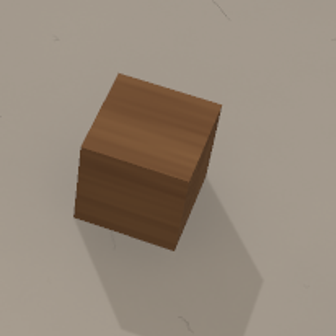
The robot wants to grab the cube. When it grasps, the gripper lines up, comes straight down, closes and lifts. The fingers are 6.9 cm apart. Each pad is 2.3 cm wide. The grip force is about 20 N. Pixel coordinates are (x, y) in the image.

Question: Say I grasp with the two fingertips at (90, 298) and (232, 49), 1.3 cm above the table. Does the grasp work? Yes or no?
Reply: Yes
